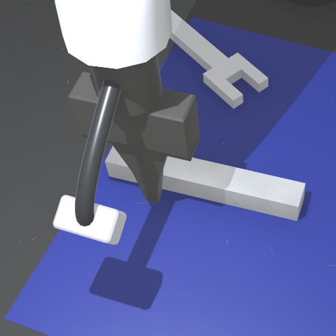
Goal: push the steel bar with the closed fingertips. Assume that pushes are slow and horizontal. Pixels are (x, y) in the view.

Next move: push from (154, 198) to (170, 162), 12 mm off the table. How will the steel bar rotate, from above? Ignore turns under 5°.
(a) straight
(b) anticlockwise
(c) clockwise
c
